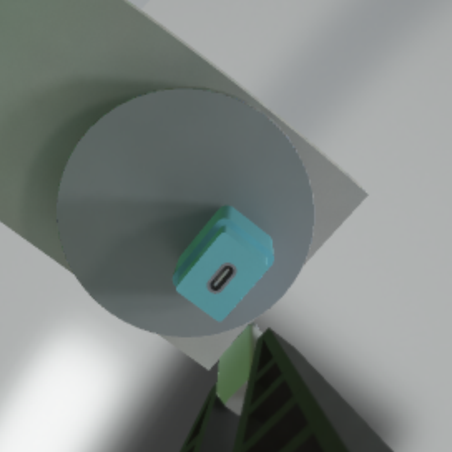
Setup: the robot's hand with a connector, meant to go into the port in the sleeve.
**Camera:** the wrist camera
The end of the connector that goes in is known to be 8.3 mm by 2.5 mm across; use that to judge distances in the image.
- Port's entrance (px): (221, 278)
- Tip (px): (244, 335)
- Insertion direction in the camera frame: [0.00, -0.49, 0.87]
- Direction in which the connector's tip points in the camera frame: [-0.01, -0.48, 0.88]
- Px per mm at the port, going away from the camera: 3.2
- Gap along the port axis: 37.6 mm
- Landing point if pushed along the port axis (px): (245, 280)
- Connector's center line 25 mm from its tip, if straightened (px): (243, 388)
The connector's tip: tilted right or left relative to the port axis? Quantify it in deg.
0°
